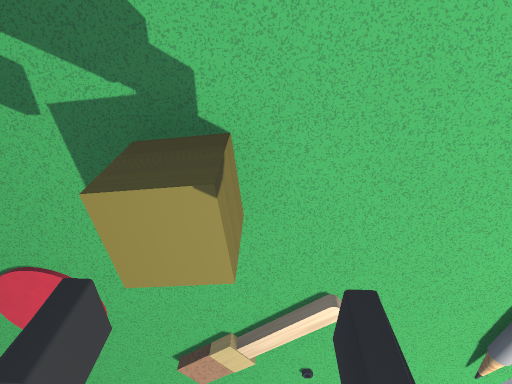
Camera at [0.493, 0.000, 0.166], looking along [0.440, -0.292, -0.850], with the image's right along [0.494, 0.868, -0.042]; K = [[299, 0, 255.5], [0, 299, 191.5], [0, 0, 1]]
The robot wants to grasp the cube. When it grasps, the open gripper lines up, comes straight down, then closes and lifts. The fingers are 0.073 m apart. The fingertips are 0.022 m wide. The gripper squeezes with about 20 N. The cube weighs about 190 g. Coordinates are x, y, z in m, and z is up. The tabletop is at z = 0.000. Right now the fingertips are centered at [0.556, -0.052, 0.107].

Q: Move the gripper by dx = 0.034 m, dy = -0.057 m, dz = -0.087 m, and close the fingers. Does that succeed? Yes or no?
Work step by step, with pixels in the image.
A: Open fingertips: [140, 249] and [249, 253]
Their height above the table: 0.020 m
Way in: clear.
The fingers overlap it by 0.040 m from their tips.
They meet a corner or a slope.
That's too steep for friction to hold.
Answer: No

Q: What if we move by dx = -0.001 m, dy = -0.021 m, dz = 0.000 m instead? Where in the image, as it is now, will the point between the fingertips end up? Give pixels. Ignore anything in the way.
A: [164, 326]

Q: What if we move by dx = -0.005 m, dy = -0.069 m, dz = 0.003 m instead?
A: [53, 363]
